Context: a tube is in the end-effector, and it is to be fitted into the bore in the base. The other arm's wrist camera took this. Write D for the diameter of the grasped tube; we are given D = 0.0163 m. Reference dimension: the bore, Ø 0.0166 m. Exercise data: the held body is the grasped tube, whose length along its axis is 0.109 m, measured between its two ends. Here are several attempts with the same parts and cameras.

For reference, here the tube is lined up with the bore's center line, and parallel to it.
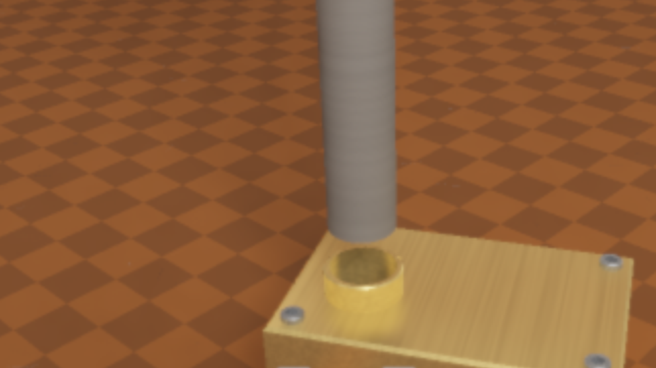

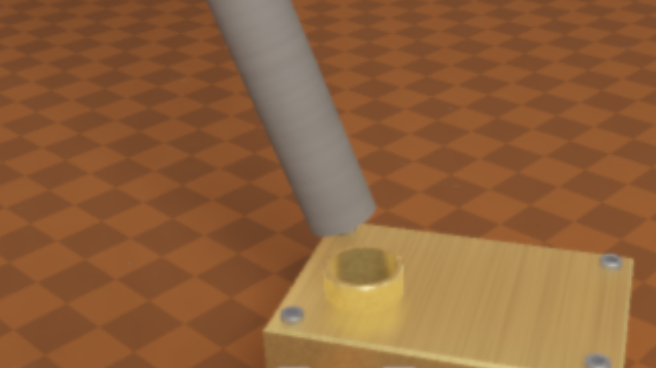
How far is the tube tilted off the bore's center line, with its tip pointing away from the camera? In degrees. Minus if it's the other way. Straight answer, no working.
-4

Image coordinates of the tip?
(343, 217)

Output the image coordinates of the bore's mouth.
(363, 265)

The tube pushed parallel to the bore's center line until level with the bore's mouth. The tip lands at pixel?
(345, 271)

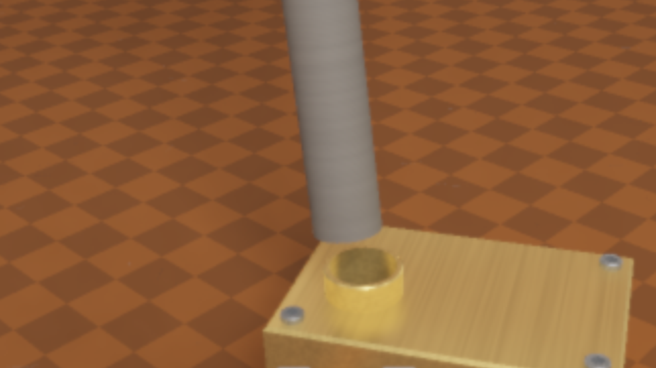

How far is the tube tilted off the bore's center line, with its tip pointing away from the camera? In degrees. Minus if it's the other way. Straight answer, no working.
-9

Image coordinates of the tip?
(347, 229)

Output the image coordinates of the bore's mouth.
(363, 265)

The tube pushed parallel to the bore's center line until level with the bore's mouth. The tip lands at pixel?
(349, 268)

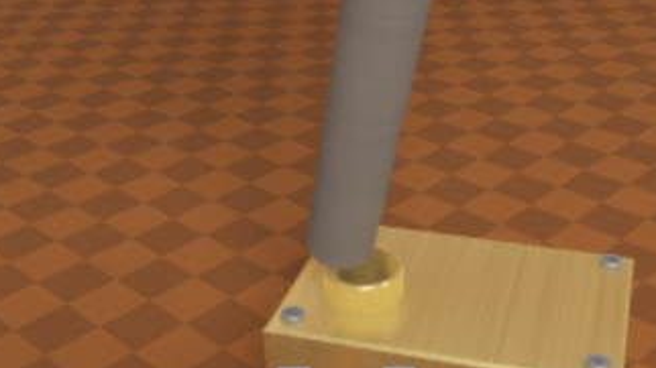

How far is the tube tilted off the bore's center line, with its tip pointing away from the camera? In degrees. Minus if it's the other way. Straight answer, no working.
+18

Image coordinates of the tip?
(339, 242)

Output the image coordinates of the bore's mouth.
(363, 265)

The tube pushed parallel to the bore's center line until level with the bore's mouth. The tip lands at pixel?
(341, 270)

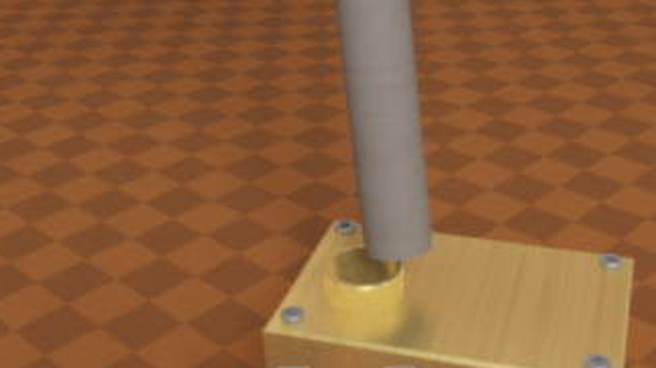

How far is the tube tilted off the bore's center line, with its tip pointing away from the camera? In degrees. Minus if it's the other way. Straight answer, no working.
-10

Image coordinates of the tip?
(398, 248)

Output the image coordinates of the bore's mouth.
(363, 265)

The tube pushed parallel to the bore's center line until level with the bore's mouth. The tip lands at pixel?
(398, 263)

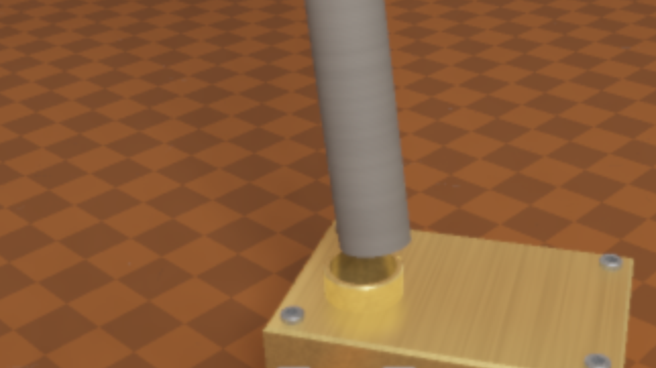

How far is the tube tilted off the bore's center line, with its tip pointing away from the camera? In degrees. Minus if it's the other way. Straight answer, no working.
-9

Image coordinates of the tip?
(375, 242)

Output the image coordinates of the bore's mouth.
(363, 265)

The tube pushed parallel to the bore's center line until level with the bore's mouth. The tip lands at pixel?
(376, 290)

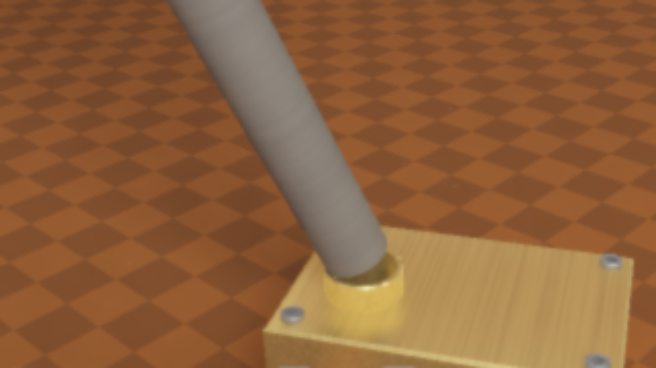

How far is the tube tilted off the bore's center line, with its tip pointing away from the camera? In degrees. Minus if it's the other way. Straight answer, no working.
+7

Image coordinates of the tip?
(356, 253)

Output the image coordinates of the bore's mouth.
(363, 265)

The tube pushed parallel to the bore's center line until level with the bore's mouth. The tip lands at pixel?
(356, 267)

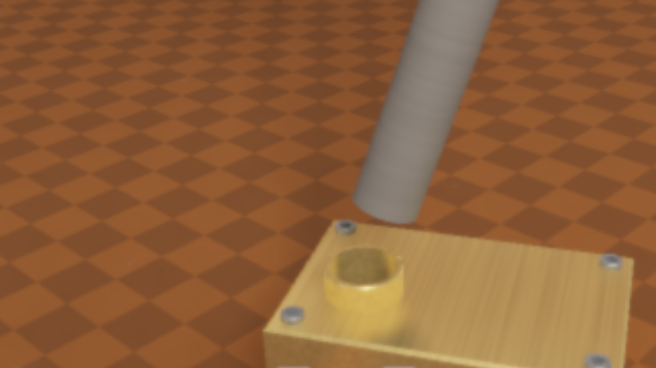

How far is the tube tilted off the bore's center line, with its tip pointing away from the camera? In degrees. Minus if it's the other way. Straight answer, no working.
-5

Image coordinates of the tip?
(384, 206)

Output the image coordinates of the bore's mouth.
(363, 265)

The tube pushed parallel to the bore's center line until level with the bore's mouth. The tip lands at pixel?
(385, 255)
